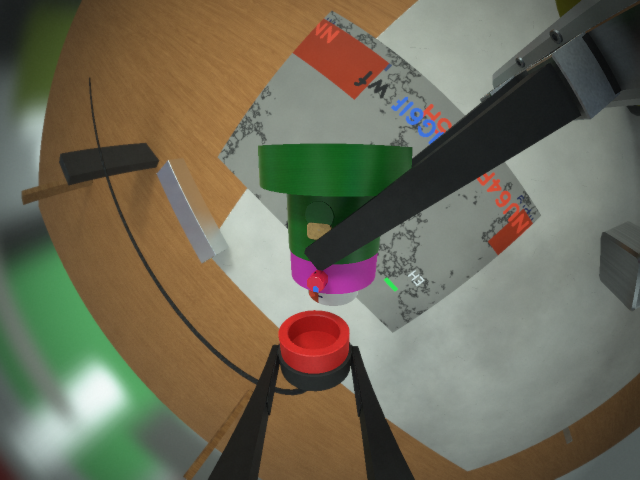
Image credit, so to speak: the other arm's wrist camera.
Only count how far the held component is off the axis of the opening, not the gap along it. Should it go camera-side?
Yes.

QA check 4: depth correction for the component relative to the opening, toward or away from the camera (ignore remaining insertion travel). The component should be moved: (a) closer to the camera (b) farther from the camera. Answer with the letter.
a

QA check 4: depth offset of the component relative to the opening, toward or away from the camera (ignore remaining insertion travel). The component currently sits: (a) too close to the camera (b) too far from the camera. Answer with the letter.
b

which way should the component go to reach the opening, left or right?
left
